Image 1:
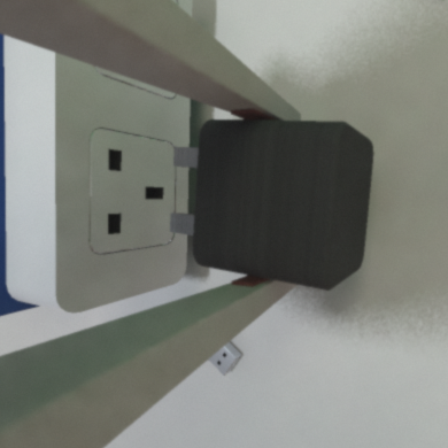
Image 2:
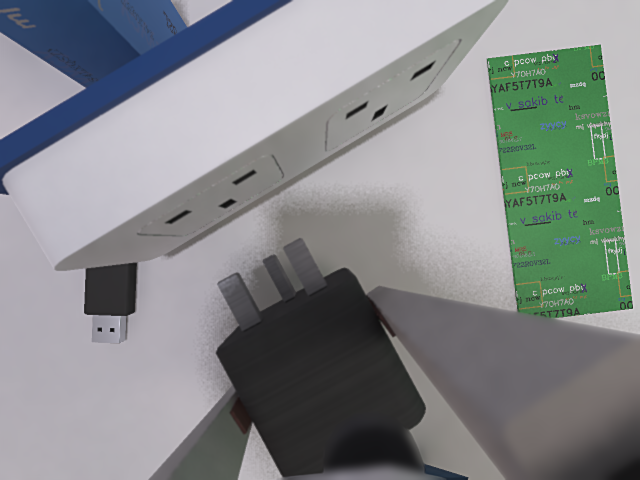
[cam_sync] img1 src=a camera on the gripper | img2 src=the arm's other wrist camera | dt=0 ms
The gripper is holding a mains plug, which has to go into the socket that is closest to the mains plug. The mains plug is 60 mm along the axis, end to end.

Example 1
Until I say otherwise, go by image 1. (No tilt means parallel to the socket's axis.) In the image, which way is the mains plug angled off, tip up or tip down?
Tip up

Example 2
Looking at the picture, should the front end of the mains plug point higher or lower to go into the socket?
lower

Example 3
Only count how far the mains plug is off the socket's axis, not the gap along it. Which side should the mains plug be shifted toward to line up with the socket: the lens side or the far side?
the lens side

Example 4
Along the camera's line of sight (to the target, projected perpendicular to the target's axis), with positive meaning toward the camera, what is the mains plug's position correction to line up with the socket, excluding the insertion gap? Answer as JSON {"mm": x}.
{"mm": 5}

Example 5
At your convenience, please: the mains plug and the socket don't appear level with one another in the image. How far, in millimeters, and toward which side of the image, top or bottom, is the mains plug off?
Toward the top, 2 mm

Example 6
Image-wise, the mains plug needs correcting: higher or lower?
Lower
